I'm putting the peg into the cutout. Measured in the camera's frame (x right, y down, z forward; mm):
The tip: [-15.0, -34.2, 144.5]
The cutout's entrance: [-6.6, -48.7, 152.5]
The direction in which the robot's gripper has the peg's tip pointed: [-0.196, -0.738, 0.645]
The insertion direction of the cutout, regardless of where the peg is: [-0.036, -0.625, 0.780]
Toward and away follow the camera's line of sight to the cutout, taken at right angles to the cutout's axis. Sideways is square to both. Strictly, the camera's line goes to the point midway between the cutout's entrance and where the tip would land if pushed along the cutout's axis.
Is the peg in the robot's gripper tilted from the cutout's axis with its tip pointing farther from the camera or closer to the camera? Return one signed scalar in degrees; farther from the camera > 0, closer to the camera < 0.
-9
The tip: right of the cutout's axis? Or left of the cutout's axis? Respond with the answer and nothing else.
Left
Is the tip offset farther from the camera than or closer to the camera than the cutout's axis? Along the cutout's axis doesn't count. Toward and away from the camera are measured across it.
Farther
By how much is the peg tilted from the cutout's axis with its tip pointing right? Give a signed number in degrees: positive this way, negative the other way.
-10
